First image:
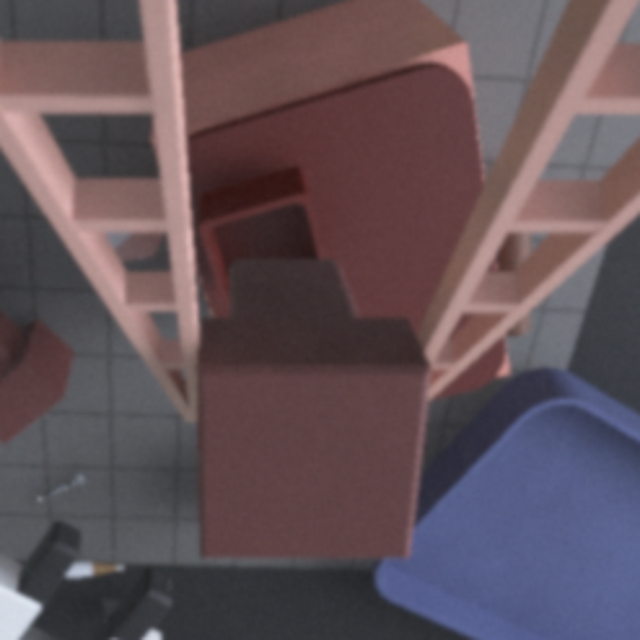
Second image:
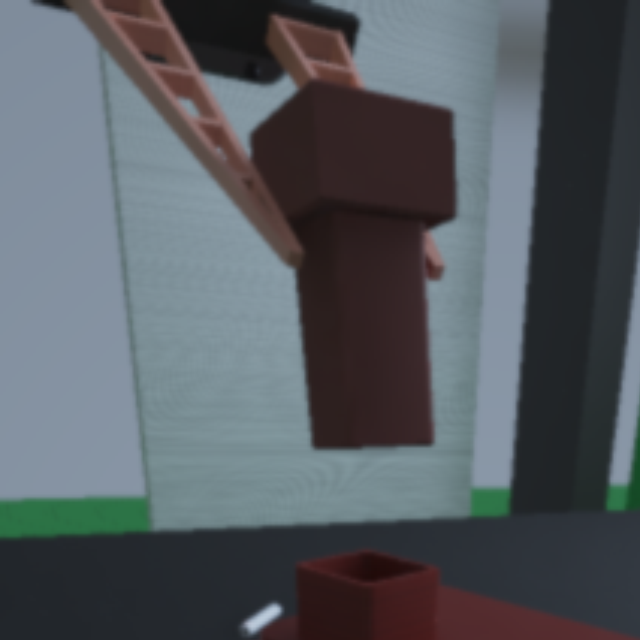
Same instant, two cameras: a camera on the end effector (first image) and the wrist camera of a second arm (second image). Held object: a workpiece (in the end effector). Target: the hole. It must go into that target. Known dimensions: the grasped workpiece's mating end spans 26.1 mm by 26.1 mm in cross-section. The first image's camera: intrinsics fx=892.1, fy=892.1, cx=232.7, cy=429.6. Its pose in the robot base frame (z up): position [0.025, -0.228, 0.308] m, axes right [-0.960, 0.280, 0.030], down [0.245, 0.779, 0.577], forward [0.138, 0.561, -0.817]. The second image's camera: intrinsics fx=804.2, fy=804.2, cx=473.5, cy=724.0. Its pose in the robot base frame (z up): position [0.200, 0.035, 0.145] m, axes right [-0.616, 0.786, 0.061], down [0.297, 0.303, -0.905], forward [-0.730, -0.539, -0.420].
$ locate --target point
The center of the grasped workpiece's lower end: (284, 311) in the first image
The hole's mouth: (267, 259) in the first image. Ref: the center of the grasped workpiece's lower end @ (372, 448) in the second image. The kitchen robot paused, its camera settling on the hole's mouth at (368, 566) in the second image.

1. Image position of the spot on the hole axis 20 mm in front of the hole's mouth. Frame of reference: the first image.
(272, 293)
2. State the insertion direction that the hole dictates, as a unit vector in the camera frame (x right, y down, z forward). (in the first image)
[-0.03, -0.58, 0.82]
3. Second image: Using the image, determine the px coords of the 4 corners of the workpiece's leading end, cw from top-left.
(312, 450), (389, 447), (434, 445), (353, 449)
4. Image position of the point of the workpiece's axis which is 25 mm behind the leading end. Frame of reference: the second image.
(365, 347)
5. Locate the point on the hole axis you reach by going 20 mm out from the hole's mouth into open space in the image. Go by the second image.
(368, 494)
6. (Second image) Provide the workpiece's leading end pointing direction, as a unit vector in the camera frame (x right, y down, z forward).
[0.04, 0.94, 0.34]
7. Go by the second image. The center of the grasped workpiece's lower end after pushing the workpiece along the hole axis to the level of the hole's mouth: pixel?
(372, 564)
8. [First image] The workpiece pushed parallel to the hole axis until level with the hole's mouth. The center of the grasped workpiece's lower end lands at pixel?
(274, 255)
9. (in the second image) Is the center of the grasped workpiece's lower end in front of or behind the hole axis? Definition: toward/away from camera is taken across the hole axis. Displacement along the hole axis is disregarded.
Behind
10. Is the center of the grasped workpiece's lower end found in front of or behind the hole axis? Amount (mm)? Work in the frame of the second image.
2.0 mm behind
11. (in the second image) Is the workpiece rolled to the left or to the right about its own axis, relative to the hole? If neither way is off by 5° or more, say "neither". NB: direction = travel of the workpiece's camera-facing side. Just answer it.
Left
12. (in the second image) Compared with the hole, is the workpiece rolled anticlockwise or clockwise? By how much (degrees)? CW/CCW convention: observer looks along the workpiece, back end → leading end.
17° clockwise
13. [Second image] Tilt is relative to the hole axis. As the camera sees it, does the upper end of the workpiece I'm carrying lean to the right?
No
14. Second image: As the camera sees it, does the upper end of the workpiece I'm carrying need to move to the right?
Yes
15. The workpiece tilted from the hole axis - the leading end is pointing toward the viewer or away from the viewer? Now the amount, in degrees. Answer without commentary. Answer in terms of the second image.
6° toward
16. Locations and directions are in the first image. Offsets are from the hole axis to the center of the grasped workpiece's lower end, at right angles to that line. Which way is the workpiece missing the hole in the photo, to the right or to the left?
It's missing it to the right.
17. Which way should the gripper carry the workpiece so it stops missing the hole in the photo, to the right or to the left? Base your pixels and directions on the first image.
It should carry it to the left.
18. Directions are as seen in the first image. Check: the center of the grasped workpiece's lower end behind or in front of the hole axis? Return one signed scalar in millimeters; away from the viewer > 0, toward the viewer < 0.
-0.9
